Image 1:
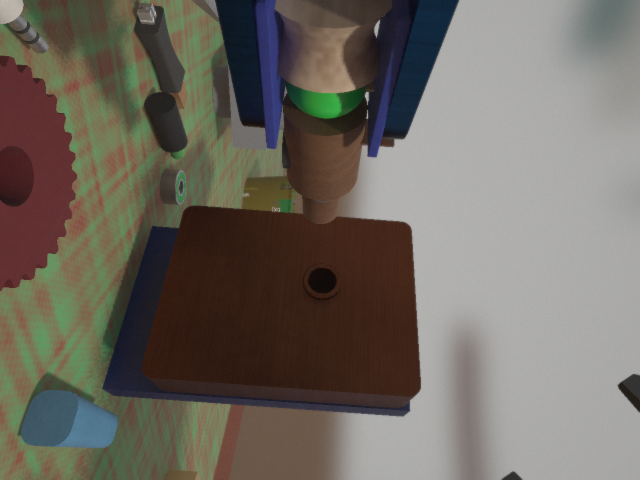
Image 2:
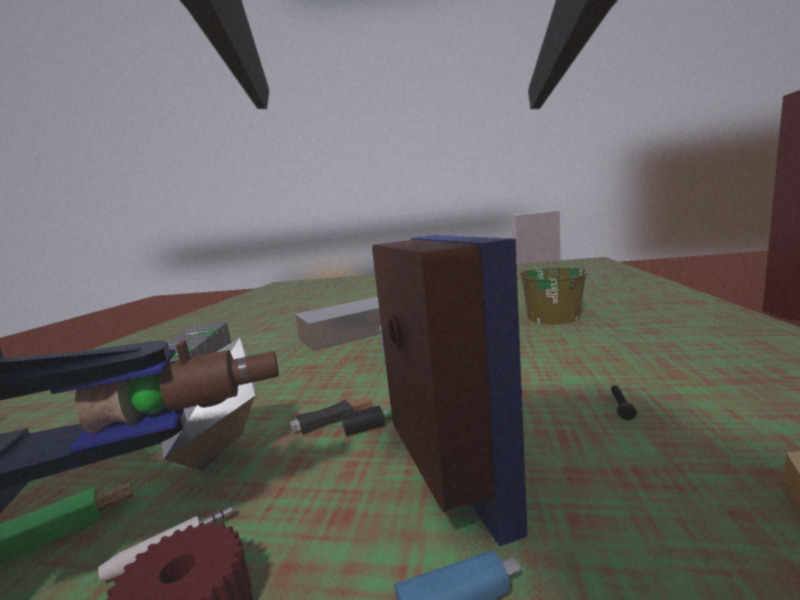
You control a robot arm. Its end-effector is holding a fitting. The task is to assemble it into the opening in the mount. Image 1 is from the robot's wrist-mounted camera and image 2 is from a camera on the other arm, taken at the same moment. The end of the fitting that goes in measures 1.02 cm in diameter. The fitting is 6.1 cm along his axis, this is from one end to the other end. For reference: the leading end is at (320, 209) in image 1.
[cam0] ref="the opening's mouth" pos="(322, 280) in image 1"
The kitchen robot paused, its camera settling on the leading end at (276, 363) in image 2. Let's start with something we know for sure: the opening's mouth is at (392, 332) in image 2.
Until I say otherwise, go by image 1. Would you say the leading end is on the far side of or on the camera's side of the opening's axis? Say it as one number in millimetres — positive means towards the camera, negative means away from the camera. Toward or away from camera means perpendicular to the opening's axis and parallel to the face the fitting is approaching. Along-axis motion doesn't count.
1.5
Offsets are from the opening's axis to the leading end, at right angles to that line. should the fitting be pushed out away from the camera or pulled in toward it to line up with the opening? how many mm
pushed out away from the camera, 1.5 mm
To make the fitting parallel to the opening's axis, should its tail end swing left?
No
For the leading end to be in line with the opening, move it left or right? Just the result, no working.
Right
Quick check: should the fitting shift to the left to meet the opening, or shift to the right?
It should shift to the right.
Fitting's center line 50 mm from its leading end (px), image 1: (328, 51)
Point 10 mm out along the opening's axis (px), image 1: (323, 267)
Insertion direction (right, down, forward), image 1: [-0.05, 0.52, 0.85]
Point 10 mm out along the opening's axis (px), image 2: (369, 337)
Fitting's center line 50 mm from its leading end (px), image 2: (130, 395)
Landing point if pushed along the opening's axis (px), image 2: (394, 340)
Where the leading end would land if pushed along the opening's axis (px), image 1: (313, 282)
